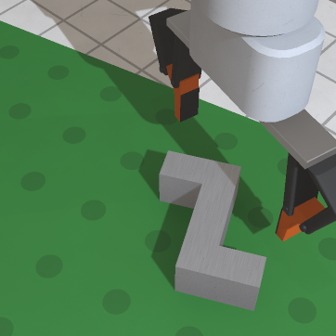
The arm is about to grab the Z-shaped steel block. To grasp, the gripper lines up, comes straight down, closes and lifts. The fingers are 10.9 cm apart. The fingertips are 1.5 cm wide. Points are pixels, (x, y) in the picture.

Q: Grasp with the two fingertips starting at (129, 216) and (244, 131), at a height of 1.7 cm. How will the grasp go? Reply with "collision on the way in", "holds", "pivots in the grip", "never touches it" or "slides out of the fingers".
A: pivots in the grip
